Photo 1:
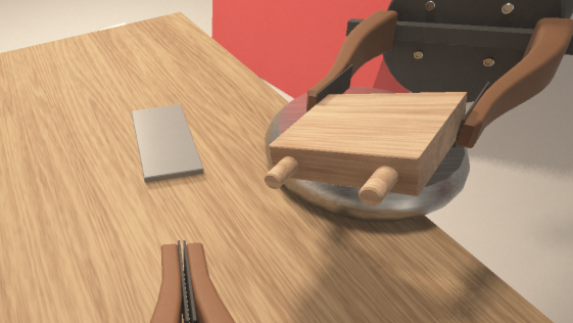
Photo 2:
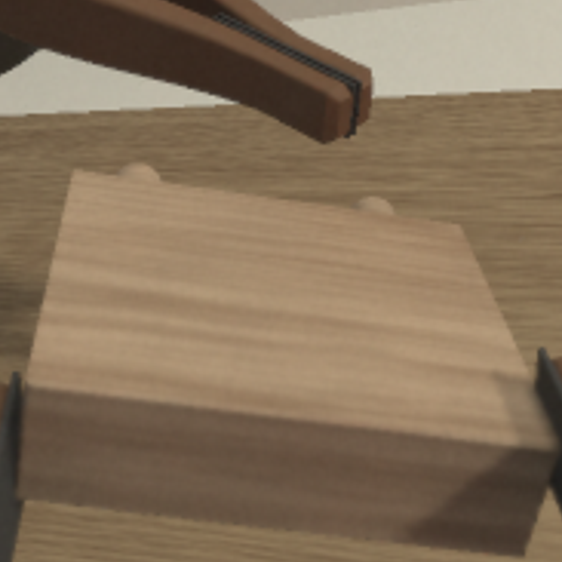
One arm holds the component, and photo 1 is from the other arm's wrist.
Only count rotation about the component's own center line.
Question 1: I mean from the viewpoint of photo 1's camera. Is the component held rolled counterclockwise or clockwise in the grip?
Counterclockwise
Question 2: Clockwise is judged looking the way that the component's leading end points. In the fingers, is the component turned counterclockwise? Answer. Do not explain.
No
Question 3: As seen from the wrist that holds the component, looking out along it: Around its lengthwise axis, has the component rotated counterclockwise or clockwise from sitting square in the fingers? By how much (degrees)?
Clockwise, 12°
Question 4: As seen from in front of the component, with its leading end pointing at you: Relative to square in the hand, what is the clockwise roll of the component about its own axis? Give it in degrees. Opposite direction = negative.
-12
